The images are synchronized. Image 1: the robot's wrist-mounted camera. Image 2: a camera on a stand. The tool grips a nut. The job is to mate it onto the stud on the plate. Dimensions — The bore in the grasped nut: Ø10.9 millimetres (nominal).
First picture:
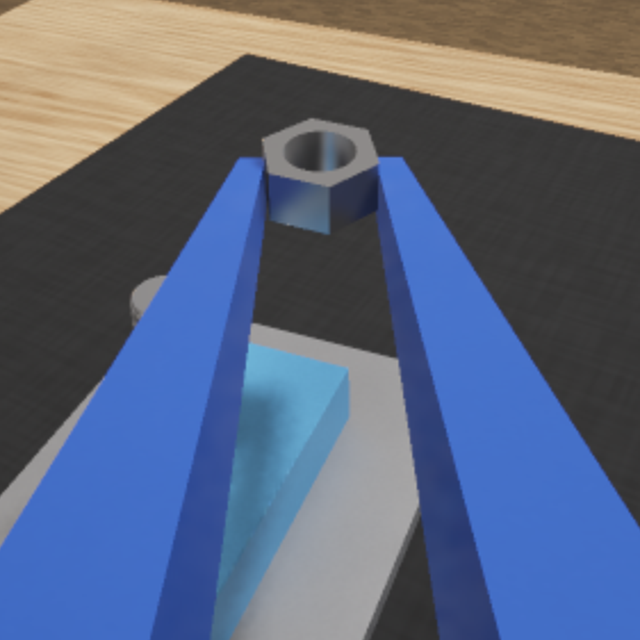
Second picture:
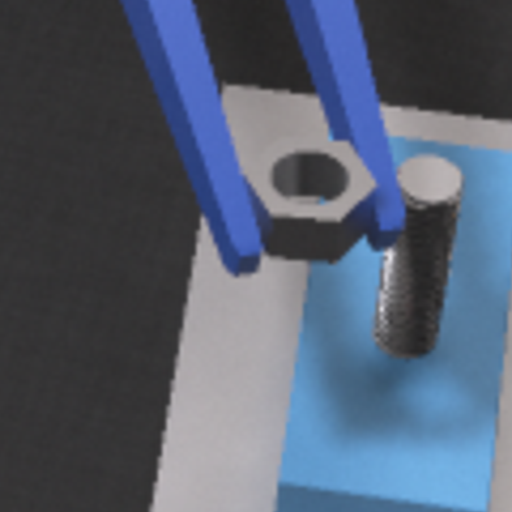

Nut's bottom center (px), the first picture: [320, 198]
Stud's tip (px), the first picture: [164, 294]
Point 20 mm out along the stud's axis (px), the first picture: [151, 172]
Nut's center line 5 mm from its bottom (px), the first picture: [320, 170]
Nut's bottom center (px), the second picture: [306, 222]
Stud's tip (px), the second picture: [429, 178]
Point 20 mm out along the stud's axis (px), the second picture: [445, 79]
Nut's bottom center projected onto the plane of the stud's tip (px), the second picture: [301, 261]
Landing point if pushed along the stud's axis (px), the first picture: [321, 243]
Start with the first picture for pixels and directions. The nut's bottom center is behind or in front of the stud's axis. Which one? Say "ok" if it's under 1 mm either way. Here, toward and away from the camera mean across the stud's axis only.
Behind
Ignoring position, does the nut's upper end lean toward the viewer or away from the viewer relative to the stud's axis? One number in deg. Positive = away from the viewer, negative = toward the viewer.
-4
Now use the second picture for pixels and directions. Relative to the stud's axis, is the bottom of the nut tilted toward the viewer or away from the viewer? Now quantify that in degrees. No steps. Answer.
Toward, 3°
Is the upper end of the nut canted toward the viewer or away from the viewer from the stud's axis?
Away
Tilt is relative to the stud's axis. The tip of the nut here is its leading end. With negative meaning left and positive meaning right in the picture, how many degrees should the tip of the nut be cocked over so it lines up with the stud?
-2°
